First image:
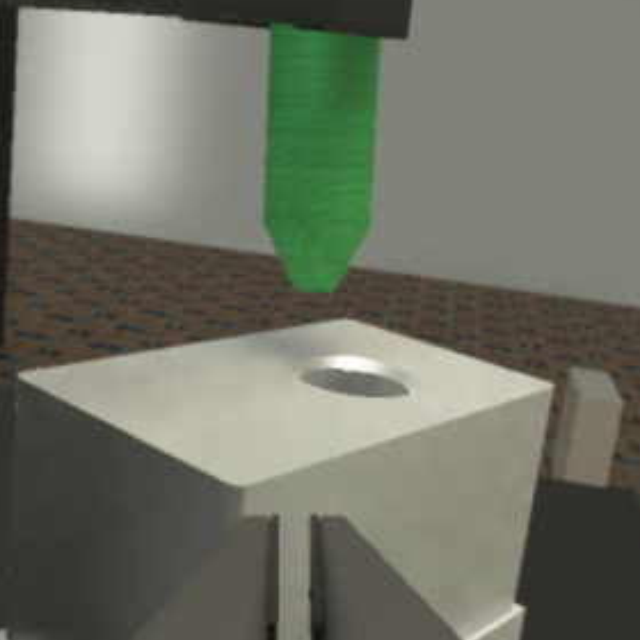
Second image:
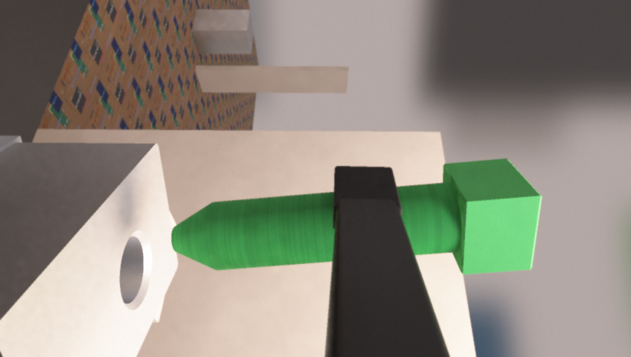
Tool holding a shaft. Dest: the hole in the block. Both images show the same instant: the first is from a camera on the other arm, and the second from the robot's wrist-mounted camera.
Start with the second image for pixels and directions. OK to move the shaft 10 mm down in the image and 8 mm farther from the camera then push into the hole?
No. Swing the shaft's back end 4.9 deg down in the image and 3.2 deg farther from the camera, pivoting on its tip. Then make that move, and slide it straight in.
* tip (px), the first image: (314, 288)
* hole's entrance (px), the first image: (355, 375)
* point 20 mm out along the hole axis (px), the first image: (368, 278)
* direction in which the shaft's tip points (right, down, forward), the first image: [-0.04, 0.98, 0.17]
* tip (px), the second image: (175, 239)
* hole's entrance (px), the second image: (137, 269)
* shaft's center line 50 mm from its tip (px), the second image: (331, 226)
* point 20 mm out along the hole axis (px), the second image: (196, 270)
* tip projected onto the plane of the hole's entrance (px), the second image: (129, 238)
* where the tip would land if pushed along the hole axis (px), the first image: (305, 358)

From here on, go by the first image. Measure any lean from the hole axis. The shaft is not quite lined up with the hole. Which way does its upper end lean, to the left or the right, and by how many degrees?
To the left, 4.4°

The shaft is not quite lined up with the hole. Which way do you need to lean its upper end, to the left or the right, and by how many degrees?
To the right, 4.4°

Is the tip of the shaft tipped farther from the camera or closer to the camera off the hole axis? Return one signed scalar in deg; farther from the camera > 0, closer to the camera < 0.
-3.9

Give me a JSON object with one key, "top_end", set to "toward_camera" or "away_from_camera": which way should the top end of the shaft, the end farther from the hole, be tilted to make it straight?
{"top_end": "toward_camera"}
